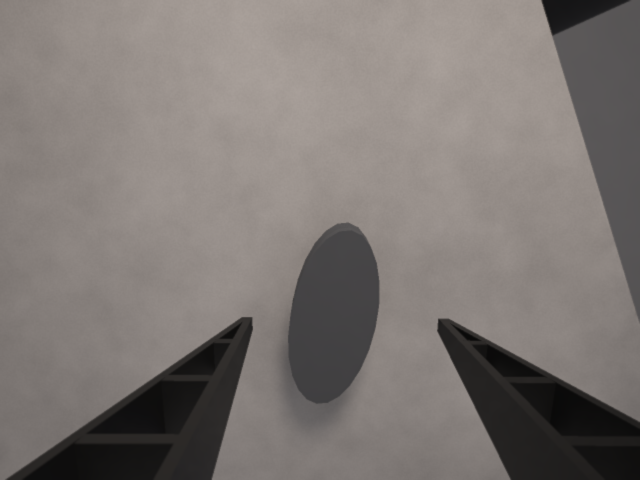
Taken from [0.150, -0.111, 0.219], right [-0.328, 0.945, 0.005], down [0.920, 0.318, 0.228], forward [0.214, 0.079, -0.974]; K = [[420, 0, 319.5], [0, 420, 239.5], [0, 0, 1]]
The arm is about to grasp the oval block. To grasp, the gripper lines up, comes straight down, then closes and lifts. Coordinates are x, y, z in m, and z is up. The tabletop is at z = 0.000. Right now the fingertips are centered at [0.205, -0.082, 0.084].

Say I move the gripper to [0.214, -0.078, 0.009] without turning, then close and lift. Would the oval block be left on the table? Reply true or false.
false

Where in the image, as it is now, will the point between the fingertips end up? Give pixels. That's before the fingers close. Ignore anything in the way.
[337, 281]
